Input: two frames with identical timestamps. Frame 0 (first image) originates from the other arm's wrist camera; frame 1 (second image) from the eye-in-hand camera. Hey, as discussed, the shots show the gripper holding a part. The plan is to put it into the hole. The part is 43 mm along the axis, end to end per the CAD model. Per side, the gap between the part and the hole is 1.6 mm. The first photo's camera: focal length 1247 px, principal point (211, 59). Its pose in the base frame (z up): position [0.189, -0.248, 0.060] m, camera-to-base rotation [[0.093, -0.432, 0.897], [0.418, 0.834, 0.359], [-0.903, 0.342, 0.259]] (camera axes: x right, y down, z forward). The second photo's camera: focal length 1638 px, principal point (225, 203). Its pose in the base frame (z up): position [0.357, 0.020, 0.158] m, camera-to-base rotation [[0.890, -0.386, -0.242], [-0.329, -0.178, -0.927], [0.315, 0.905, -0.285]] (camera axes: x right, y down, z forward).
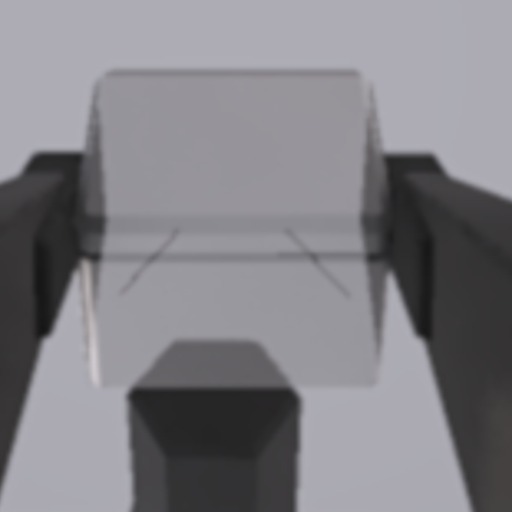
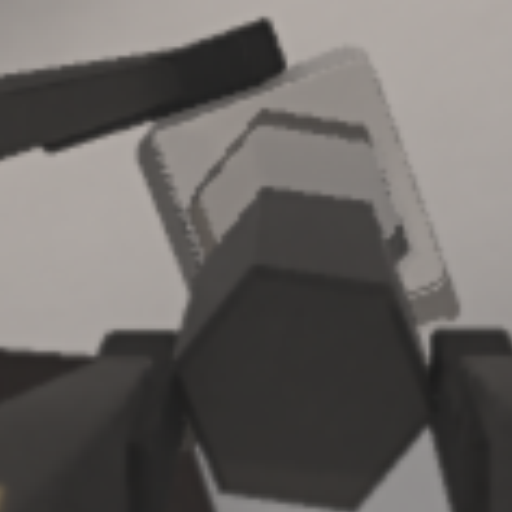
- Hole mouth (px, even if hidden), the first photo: (233, 297)
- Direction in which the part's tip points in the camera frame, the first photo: [-0.01, -0.84, -0.55]
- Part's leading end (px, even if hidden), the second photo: (303, 282)
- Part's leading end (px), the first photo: (213, 390)
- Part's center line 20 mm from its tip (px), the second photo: (303, 326)
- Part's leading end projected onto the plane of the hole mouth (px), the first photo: (212, 299)
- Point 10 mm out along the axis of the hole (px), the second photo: (298, 247)
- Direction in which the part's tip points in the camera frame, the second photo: [0.05, -0.17, 0.98]
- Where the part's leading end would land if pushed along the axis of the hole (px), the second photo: (303, 252)
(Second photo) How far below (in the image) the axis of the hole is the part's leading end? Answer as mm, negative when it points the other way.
+3
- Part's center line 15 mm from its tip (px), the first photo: (214, 464)
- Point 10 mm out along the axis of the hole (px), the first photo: (233, 353)
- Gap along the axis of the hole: 17 mm
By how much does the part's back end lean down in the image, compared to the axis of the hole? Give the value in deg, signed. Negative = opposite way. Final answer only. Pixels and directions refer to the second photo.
0
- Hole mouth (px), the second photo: (298, 231)
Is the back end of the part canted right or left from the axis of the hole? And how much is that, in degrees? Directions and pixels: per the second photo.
0 degrees
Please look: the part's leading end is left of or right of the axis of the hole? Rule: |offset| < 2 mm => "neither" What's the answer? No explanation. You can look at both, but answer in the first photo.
Left
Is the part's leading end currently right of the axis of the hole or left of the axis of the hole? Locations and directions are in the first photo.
Left
